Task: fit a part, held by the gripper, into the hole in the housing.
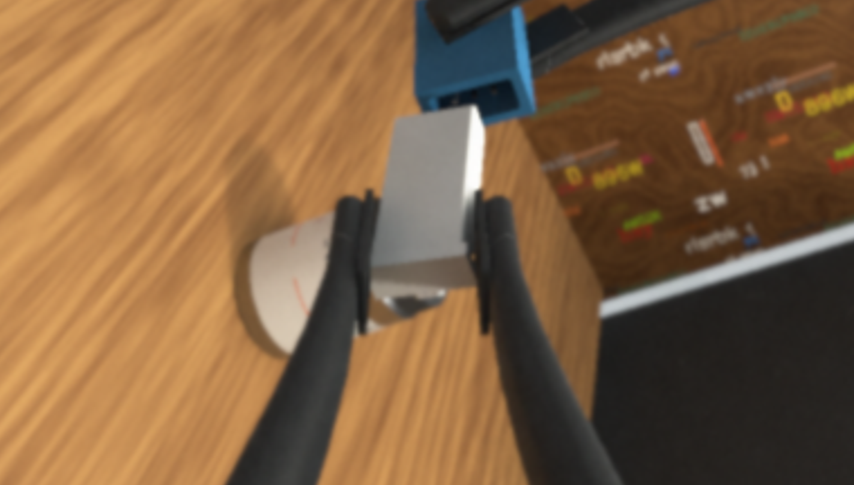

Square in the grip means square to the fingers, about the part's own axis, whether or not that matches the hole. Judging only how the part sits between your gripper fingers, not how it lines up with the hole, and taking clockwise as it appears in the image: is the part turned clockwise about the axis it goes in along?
No

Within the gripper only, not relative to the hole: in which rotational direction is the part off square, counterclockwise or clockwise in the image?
Counterclockwise

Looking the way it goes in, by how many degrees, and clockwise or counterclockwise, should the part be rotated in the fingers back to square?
It should be rotated 17° clockwise back to square.

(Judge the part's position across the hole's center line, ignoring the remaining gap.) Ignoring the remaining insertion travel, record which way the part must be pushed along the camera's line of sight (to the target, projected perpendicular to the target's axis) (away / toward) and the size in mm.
Toward, 1.8 mm

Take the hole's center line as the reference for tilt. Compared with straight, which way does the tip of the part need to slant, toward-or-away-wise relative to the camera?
Away from the camera

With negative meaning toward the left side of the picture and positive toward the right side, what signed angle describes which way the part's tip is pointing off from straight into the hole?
+5°

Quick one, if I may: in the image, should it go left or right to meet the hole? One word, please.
right

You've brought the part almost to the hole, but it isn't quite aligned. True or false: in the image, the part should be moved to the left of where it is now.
False
